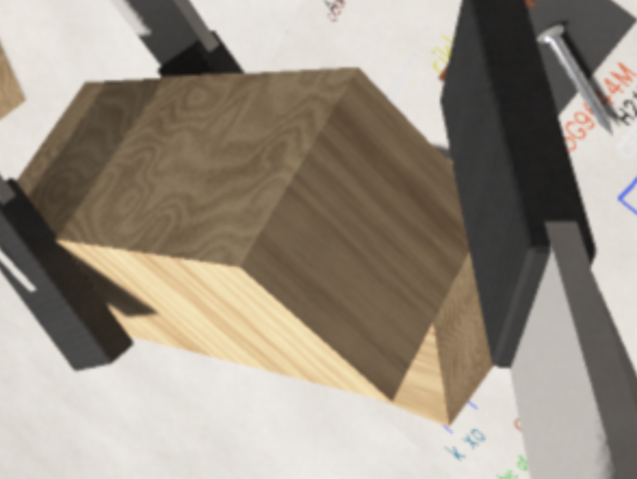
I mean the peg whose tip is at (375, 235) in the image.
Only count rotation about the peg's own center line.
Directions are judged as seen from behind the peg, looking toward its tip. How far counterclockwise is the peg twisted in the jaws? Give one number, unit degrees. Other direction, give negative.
-19.4

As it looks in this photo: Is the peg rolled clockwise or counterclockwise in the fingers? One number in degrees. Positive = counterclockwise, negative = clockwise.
19.4

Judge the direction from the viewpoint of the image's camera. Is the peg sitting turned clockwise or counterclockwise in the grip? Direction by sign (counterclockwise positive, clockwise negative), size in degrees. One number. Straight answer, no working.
19.4

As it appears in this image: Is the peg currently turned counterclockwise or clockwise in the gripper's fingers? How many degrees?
counterclockwise, 19.4°
